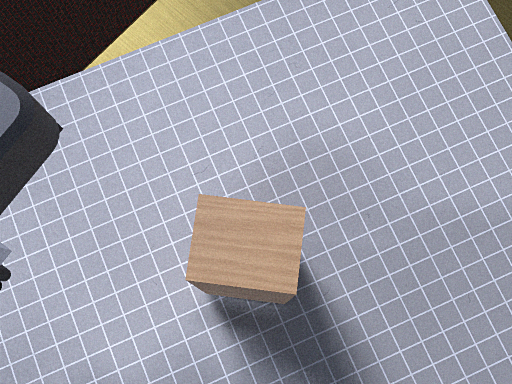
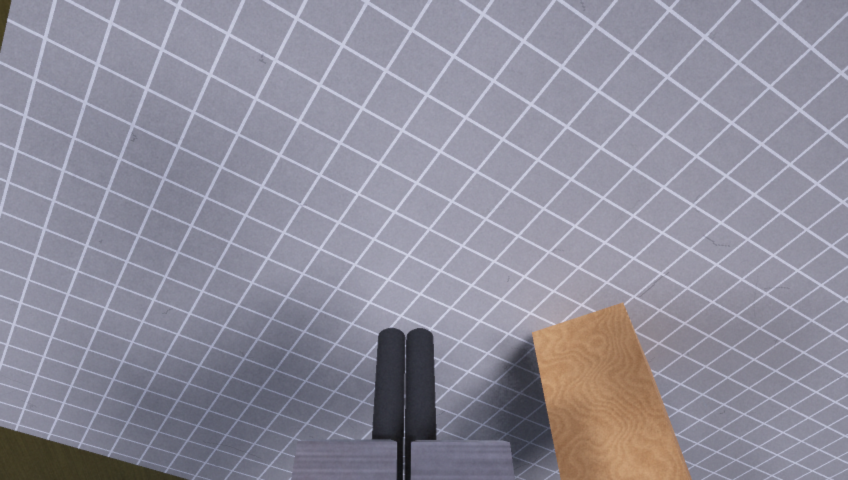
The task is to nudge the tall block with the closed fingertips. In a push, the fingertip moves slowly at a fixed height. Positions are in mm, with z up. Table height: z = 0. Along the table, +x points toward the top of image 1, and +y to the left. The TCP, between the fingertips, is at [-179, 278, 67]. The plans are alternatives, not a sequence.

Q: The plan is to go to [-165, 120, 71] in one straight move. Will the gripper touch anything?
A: Yes

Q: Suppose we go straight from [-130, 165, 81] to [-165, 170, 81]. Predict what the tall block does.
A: It starts to tip over.
